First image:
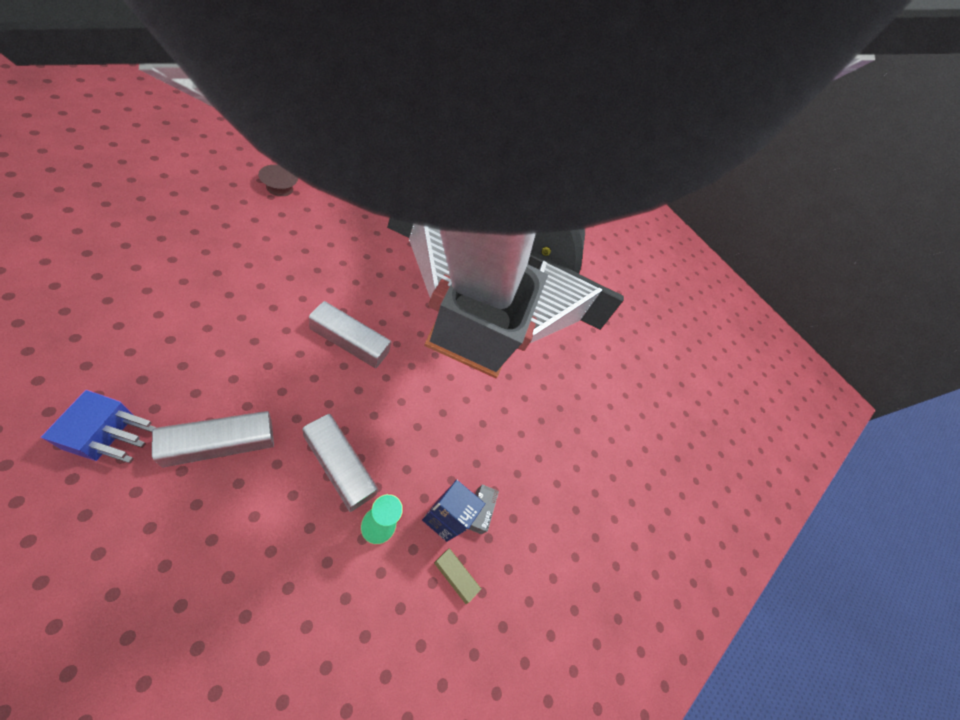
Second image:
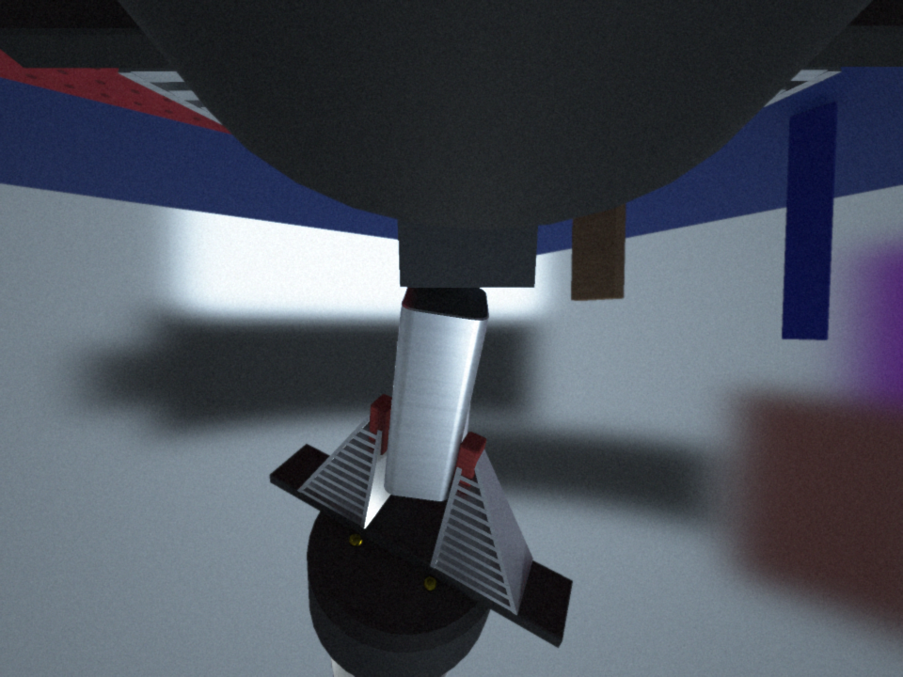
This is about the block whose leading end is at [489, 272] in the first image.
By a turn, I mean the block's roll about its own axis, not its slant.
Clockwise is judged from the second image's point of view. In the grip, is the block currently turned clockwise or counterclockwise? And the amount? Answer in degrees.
Counterclockwise, 23°
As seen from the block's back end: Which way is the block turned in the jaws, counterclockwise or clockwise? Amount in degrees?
Clockwise, 23°
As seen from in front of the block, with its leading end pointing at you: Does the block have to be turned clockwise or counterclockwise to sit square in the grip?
Clockwise
